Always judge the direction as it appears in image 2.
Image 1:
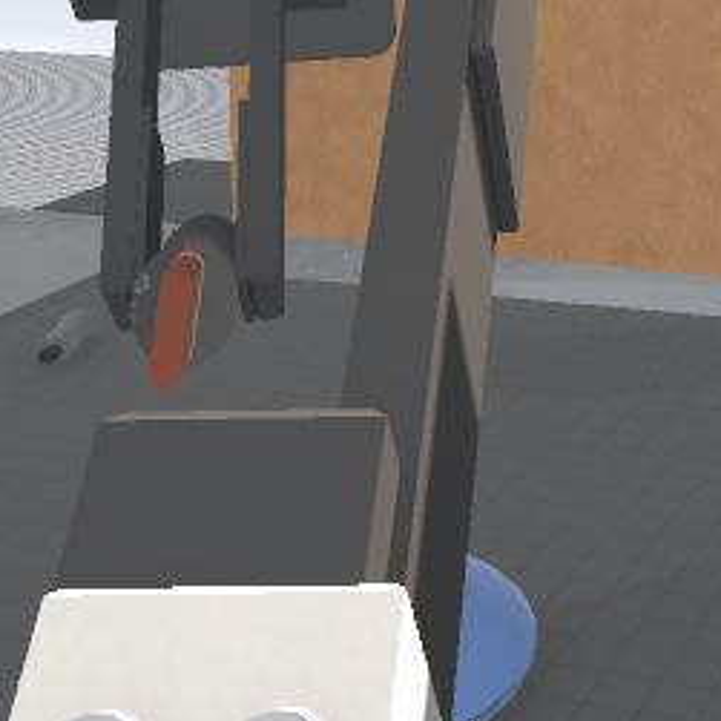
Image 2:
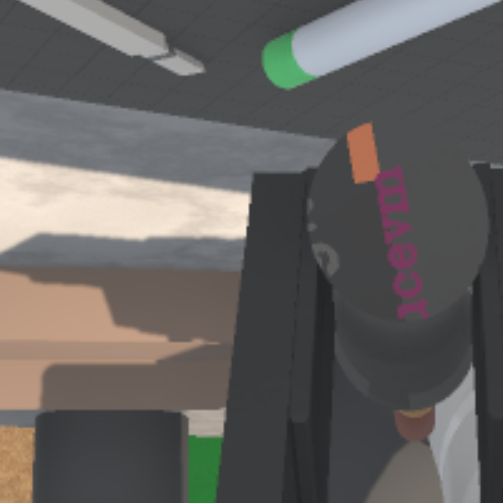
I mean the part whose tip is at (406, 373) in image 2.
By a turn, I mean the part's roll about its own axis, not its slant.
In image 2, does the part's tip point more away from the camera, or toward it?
Away
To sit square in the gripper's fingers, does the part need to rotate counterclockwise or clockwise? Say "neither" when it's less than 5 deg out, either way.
Clockwise
